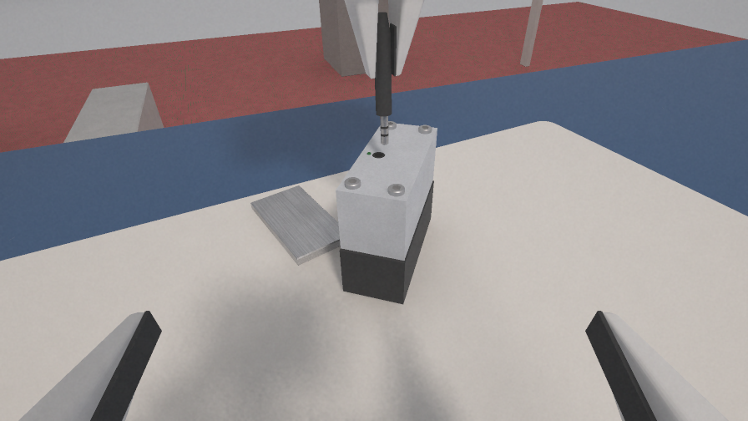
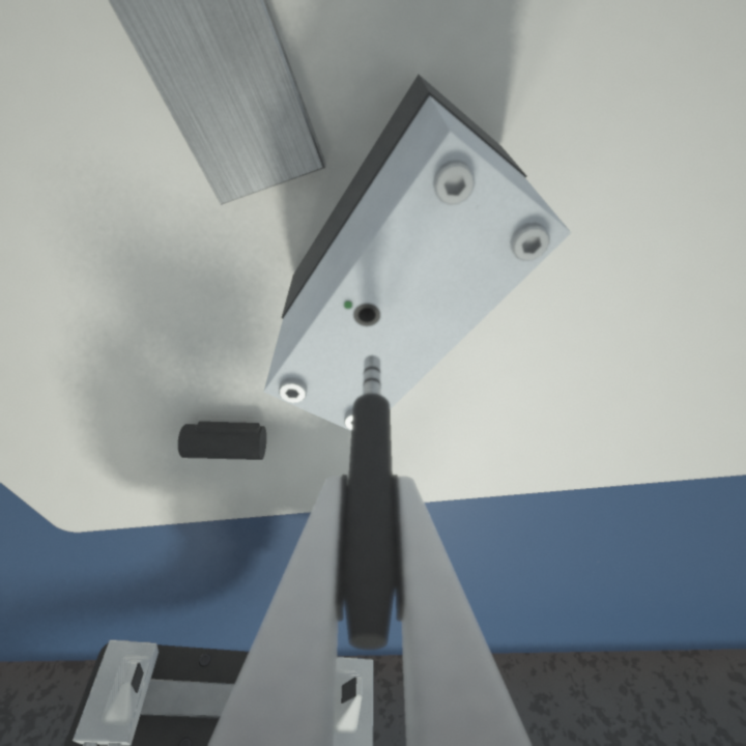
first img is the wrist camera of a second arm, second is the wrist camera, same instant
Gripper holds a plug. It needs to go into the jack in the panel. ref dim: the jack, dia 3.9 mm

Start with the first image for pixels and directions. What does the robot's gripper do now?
Shift the plug 2.8 mm left and 5.1 mm away from the camera. Then slide it straight in.
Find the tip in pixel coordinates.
(384, 143)
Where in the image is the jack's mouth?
(378, 155)
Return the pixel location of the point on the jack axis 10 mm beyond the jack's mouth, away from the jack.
(378, 135)
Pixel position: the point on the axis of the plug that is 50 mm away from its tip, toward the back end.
(381, 20)
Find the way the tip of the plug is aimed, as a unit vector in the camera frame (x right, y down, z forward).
[0.04, 0.82, 0.57]
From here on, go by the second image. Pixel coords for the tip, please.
(372, 360)
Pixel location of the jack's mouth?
(367, 315)
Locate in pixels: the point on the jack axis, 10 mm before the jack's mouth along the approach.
(366, 343)
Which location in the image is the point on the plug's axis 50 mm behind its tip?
(368, 618)
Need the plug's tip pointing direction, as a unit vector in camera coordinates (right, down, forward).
[0.01, -0.63, 0.77]
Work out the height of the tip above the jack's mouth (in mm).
8.3 mm
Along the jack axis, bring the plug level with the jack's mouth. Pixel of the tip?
(372, 336)
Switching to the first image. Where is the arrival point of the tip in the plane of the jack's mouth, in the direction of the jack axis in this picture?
(384, 160)
